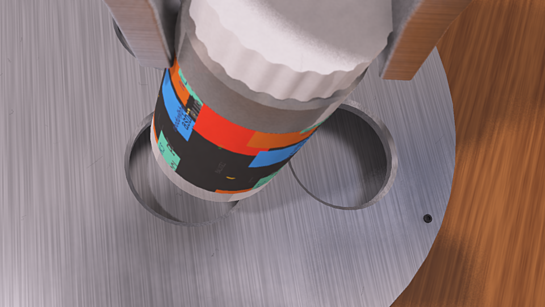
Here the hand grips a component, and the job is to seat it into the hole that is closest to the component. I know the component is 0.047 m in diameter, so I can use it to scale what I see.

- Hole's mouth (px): [192, 162]
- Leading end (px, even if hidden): [217, 139]
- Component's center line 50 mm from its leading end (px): [256, 68]
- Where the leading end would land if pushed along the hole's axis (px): [200, 174]
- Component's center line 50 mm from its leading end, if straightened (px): [250, 72]
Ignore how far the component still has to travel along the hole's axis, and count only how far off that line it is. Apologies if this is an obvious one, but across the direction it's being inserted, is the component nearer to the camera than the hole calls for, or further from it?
nearer
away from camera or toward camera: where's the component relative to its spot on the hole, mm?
toward camera, 3 mm
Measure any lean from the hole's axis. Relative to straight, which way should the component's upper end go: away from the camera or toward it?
Its upper end should go toward the camera.
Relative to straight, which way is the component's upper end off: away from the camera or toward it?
Its upper end is off away from the camera.
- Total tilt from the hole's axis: 3°
